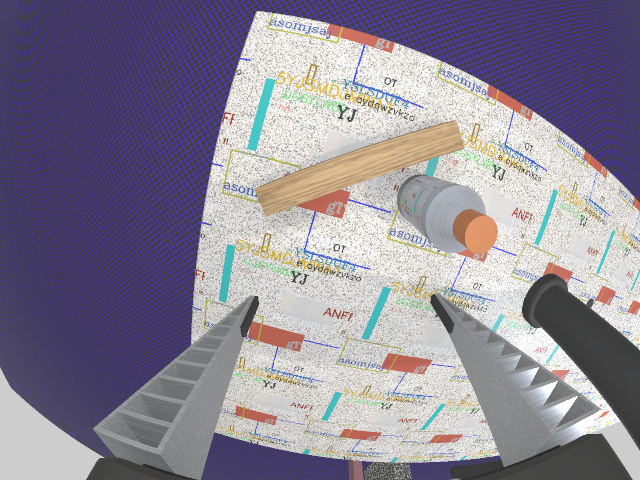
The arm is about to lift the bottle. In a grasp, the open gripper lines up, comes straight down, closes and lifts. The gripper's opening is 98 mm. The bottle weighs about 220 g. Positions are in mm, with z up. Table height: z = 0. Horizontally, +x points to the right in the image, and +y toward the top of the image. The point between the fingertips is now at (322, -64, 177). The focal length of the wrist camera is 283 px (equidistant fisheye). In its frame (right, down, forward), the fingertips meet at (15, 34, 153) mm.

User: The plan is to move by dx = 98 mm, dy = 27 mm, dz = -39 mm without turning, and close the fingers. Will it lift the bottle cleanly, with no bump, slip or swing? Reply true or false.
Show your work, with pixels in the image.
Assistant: Open fingertips: (416, 235) and (529, 235)
Their height above the table: 138 mm
Way in: clear.
The fingers overlap it by 4 mm from their tips.
Width at the pads: 27 mm
Once gripped, the pads press on it head-on.
Weight: about 220 g
Center of mass: (439, 209), 2 mm horizontally from the middle of where it's gripped
The pads can hold that.
Answer: true

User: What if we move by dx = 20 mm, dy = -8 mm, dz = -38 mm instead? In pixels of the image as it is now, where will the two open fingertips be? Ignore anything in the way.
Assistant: (300, 284) and (437, 281)

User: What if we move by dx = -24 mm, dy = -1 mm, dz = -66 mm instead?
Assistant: (247, 258) and (372, 258)

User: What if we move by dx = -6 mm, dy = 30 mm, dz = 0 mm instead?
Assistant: (243, 250) and (428, 249)

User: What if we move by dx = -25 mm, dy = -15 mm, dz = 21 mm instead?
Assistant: (210, 340) and (393, 344)

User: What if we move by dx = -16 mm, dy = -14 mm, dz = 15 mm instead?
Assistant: (228, 333) and (407, 334)

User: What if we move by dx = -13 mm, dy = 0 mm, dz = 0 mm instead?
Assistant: (237, 299) and (409, 299)

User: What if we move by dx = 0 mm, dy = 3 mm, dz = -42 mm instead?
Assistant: (271, 266) and (412, 265)

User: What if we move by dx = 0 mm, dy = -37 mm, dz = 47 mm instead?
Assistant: (248, 407) and (442, 402)
